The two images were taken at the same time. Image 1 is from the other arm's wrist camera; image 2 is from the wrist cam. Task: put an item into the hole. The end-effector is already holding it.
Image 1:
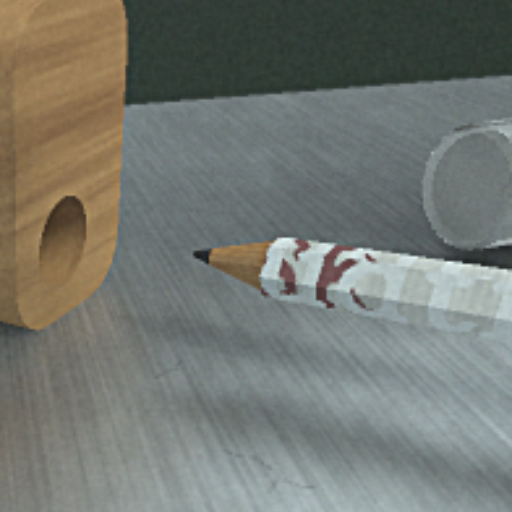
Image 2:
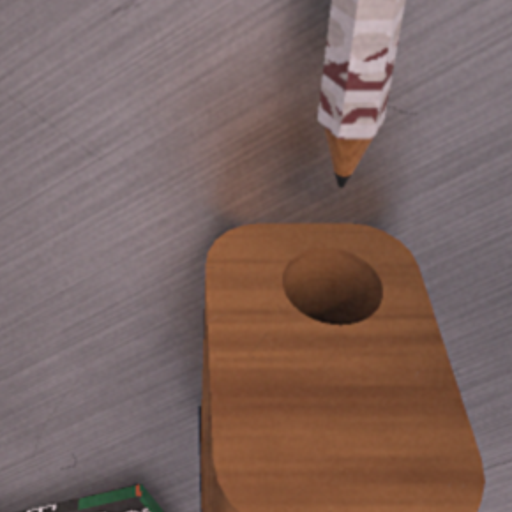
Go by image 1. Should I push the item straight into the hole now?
Yes. It's lined up and straight, so push it straight in.
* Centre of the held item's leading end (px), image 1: (194, 253)
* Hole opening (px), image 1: (63, 242)
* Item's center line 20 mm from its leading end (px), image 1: (342, 278)
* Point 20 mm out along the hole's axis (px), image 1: (185, 263)
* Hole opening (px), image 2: (332, 284)
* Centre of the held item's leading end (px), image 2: (341, 185)
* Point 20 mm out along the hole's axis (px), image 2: (348, 183)
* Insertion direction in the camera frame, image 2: [0.00, 0.83, 0.56]
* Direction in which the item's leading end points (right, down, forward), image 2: [0.00, 0.83, 0.56]
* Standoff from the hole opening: 20.7 mm
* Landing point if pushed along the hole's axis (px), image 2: (325, 290)
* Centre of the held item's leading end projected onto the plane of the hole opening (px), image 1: (67, 233)
